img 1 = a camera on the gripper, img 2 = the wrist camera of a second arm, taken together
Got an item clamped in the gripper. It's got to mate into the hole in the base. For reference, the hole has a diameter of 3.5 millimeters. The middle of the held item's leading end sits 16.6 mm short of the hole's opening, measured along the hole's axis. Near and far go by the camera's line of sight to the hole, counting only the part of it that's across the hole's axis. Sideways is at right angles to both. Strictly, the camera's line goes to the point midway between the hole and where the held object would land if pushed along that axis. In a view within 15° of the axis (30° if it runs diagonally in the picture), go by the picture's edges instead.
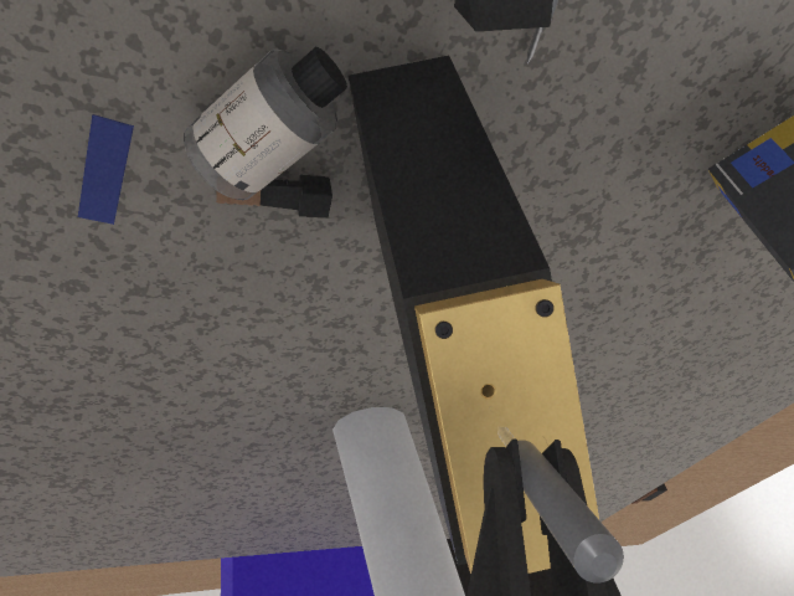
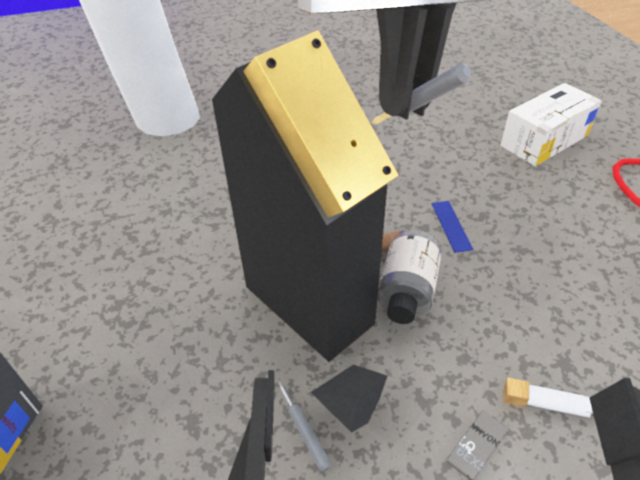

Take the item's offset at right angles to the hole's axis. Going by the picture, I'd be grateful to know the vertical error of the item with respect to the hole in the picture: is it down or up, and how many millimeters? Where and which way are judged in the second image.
Up, 3.8 mm
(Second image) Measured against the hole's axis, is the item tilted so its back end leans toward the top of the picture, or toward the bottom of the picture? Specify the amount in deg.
2 degrees down
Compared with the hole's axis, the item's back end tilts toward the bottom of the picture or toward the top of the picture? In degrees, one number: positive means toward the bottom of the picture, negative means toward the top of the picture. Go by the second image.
2
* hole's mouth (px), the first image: [488, 391]
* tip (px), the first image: [499, 427]
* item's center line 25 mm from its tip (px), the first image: [528, 465]
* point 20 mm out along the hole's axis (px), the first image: [506, 415]
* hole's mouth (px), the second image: [354, 143]
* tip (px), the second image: [371, 123]
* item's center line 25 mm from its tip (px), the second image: [405, 105]
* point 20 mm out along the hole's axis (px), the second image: [377, 129]
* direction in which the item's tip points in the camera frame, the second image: [-0.48, 0.11, 0.87]
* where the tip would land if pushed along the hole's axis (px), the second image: [352, 134]
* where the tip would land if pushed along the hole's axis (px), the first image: [484, 406]
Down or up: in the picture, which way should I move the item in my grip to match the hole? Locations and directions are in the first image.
up
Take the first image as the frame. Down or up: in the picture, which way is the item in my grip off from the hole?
down
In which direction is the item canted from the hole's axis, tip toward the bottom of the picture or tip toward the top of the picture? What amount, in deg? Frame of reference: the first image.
2 degrees down
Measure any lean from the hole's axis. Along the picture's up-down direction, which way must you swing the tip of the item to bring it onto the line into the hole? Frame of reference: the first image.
Upward
